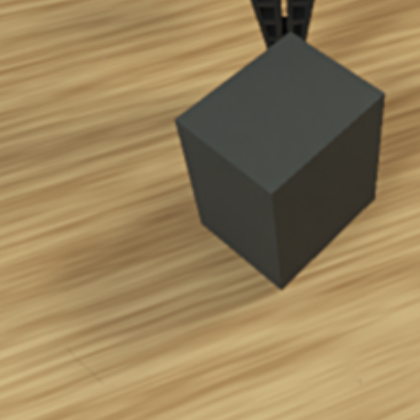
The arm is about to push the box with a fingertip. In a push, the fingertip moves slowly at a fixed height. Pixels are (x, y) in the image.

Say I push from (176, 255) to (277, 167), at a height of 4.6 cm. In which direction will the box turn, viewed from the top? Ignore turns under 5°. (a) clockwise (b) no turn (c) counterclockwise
b
